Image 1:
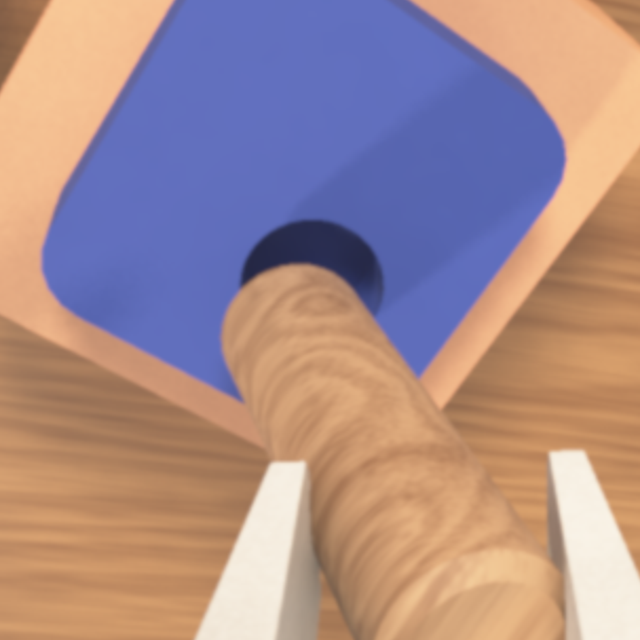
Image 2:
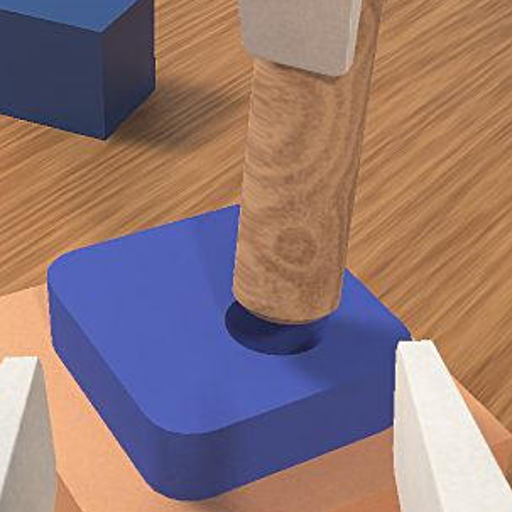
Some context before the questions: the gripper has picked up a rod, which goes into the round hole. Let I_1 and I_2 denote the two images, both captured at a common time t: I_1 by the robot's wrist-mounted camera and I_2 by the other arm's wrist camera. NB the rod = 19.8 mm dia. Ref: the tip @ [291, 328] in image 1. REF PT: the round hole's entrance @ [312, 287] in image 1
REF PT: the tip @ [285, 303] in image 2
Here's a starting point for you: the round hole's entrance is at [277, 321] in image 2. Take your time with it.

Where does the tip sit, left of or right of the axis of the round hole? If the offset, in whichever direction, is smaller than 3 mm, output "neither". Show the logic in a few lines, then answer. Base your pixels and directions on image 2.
Tip at [285, 303], round hole at [277, 321]
Gap along the axis ≈ 7.6 mm
Pushed straight in, it lands at [282, 335]
Its miss has a component of 6.3 px right
Scale that way ≈ 5.3 px/mm
Offset = 6.3 / 5.3 = 1.2 mm
Answer: neither

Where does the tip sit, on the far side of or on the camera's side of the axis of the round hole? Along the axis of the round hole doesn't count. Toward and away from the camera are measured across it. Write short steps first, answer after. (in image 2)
Image 2: tip at [285, 303], round hole at [277, 321]
Image 1: tip at [291, 328], round hole at [312, 287]
Let g be the gap along the axis, d the offset away from image 2's camera, and s the offset to the right in image 2
s ≈ 1.2 mm
In image 2 it looks 3.3 mm out along the axis: 0.78 g + 0.62 d = 3.3
In image 1 it looks -3.7 mm across the axis (right is positive): 0.96 d + 0.29 s = -3.7
Solving: g = 7.6 mm, d = -4.2 mm
Answer: camera's side

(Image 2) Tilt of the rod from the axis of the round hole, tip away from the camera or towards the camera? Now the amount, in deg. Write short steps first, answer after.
If it were straight, the rod would be seen about 52° from end-on
It's seen about 63° from end-on
Its tail end leans 63 - 52 = 11° away from the camera, so its tip points towards the camera
Answer: 11° towards
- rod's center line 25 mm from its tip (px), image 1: [337, 407]
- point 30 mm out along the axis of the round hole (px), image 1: [326, 385]
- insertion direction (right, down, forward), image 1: [-0.17, -0.50, 0.85]
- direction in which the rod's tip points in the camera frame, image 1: [-0.35, -0.46, 0.82]
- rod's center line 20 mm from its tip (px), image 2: [297, 203]
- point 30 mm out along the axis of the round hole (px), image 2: [286, 187]
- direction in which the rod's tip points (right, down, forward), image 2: [-0.11, 0.87, 0.49]
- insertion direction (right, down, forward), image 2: [-0.06, 0.77, 0.64]
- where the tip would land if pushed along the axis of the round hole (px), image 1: [288, 305]

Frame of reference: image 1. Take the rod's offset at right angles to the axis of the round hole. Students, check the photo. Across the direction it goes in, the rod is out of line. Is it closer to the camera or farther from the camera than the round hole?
Farther

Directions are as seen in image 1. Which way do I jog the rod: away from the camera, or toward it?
toward
